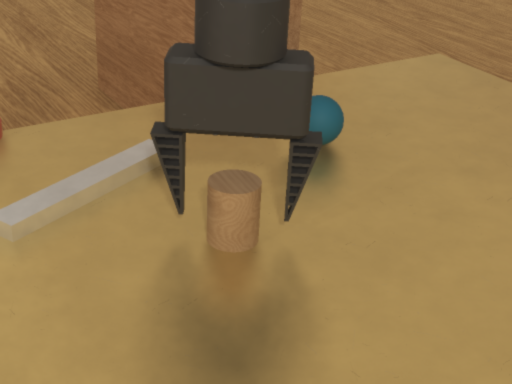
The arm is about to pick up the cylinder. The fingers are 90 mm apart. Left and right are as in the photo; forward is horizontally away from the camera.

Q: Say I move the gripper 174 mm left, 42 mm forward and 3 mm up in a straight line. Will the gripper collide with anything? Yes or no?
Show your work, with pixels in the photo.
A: Path of the gripper's tip: [233, 215] to [49, 182]
Height above the table: 19 mm to 22 mm
After 24 mm, a finger hits the cylinder at [260, 181].
Answer: Yes
